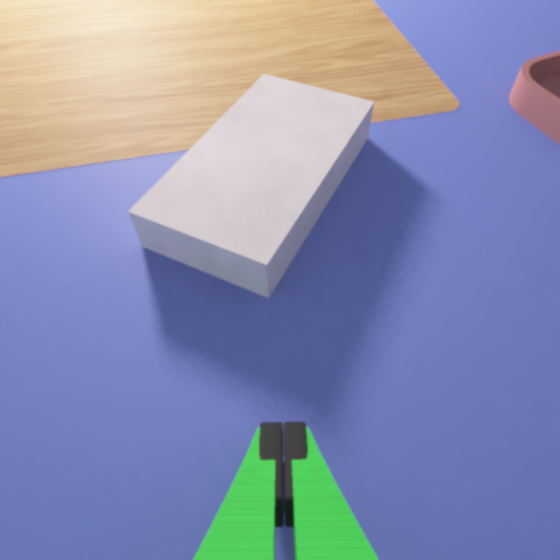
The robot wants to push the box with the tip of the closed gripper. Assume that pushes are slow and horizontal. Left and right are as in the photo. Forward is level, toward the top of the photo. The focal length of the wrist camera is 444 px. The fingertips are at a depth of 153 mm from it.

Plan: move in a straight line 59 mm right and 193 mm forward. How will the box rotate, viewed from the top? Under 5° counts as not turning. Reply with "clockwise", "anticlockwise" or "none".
none

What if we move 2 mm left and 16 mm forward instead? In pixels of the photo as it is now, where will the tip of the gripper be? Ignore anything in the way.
[276, 389]

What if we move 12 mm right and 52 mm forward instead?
[310, 306]

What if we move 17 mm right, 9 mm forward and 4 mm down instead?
[330, 411]
